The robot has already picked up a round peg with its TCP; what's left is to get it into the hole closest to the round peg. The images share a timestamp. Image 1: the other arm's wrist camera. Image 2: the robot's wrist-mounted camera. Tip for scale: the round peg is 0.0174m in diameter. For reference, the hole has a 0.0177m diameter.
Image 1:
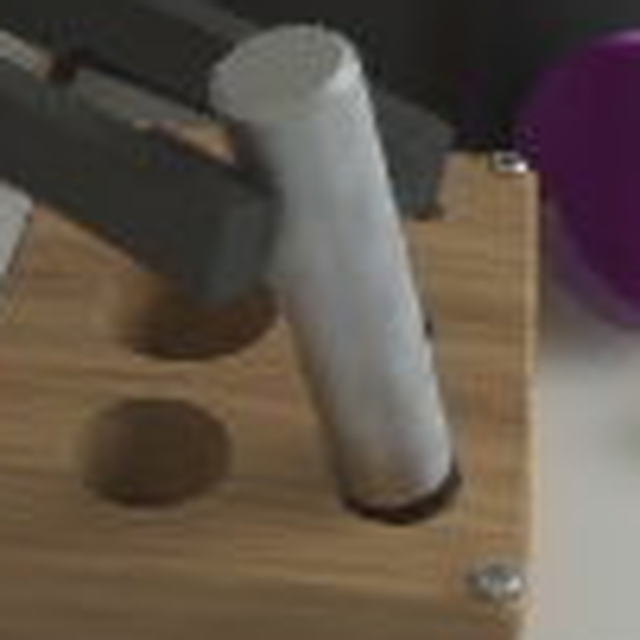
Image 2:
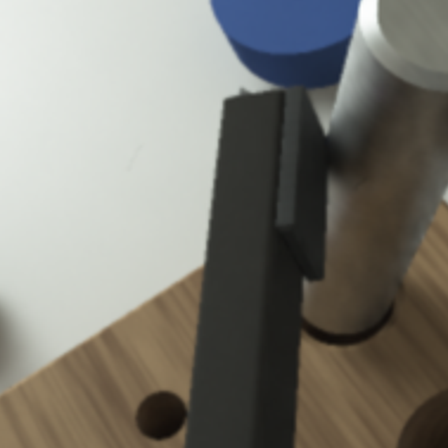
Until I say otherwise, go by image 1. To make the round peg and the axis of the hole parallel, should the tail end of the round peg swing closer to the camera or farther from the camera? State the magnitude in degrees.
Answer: farther, 10.5°

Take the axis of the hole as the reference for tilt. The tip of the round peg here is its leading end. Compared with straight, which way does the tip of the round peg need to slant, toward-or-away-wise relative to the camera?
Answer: Toward the camera

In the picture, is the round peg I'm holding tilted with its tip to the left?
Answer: No

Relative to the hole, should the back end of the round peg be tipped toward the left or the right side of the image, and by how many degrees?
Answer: Toward the right side, 13.6 degrees
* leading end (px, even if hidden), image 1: (394, 465)
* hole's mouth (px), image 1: (392, 476)
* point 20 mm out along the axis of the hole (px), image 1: (404, 373)
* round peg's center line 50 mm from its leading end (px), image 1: (327, 225)
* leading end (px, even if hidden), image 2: (340, 288)
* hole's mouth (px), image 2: (342, 294)
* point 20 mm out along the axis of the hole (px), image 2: (325, 234)
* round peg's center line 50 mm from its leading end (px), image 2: (396, 138)
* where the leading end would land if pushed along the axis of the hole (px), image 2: (342, 294)
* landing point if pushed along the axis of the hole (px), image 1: (393, 476)
